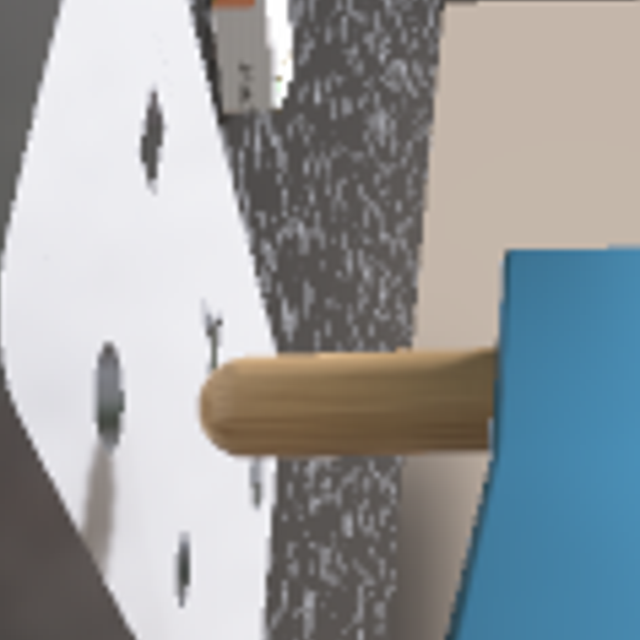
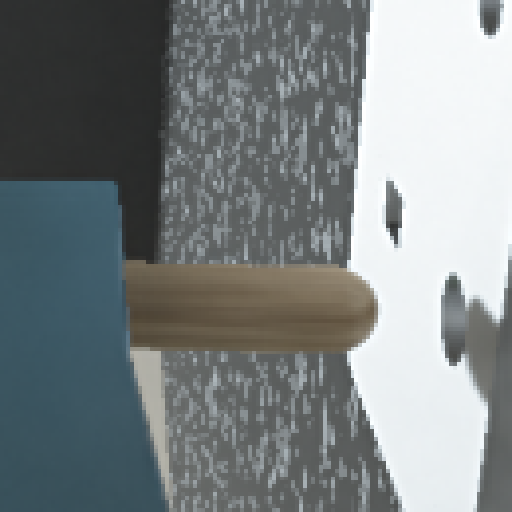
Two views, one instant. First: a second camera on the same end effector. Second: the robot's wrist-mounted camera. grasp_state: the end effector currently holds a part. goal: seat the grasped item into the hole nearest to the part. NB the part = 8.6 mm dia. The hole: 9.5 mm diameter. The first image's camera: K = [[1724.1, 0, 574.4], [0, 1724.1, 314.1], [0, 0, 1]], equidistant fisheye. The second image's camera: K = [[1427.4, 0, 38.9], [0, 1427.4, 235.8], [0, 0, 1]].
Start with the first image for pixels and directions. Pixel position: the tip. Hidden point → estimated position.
(198, 409)
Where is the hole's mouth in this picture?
(109, 398)
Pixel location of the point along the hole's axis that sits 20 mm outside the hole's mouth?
(343, 395)
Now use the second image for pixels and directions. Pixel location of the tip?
(378, 310)
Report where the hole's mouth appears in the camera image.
(452, 319)
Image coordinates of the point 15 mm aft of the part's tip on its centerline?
(225, 307)
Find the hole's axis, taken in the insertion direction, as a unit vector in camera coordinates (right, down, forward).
[1.00, 0.00, -0.02]
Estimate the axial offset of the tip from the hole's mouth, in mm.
7.6
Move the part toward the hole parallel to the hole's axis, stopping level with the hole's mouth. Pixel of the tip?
(455, 311)
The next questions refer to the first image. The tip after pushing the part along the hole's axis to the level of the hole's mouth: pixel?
(111, 410)
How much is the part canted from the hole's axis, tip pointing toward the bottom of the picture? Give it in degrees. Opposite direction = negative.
1
